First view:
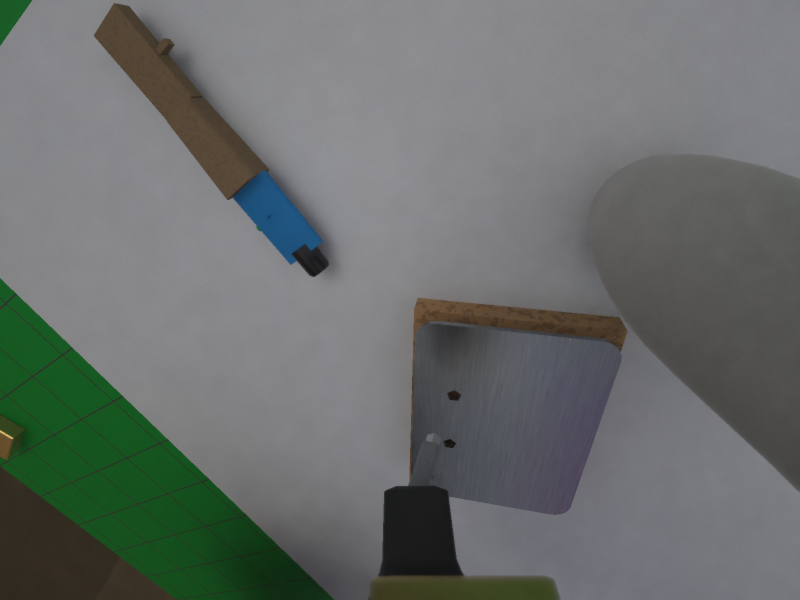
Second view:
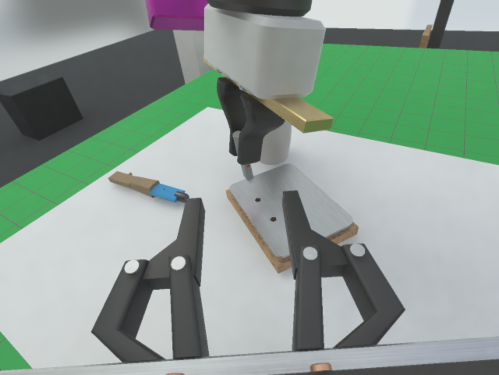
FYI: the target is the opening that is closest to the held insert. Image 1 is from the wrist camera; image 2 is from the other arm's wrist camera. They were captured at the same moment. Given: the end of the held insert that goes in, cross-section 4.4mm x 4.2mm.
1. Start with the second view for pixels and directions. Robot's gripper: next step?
Tilt the held insert's tail end 6° right and 4° farther from the camera, pivoting on its leading end. Move the held insert 0.47 cm right and 0.15 cm farther from the camera. Then slide it straight in.
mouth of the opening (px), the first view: (454,395)
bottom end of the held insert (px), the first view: (434,437)
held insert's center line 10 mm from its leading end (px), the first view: (426,464)
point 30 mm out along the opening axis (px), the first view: (447,466)
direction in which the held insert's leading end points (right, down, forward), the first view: [0.30, -0.48, 0.82]
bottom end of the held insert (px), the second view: (249,181)
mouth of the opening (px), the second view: (257,199)
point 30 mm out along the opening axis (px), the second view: (255,169)
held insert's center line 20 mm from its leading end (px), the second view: (244,161)
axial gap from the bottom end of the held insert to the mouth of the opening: 2.06 cm
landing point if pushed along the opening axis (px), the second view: (252,201)
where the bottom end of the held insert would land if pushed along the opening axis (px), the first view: (440,392)
